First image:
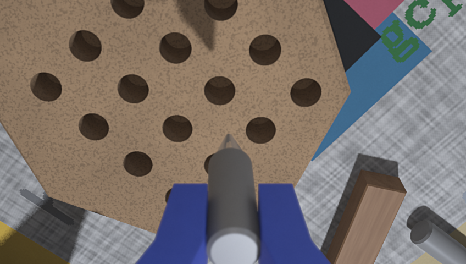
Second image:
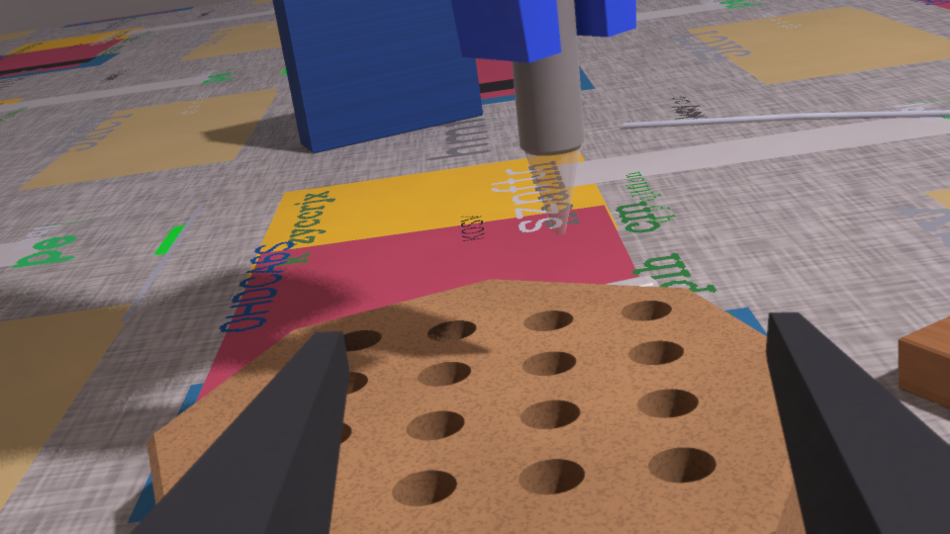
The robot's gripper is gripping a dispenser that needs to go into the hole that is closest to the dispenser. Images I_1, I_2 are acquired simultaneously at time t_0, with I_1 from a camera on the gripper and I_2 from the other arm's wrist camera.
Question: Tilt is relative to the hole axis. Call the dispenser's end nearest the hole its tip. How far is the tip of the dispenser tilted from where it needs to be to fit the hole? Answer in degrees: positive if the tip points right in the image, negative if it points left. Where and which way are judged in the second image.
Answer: -2°
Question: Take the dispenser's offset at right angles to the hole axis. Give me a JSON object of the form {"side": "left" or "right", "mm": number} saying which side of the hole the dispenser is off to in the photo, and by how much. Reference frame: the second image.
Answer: {"side": "right", "mm": 5.3}
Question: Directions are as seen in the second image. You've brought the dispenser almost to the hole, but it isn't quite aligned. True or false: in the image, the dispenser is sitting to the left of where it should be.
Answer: False
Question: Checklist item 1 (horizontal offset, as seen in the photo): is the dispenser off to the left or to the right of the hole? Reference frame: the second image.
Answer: Right
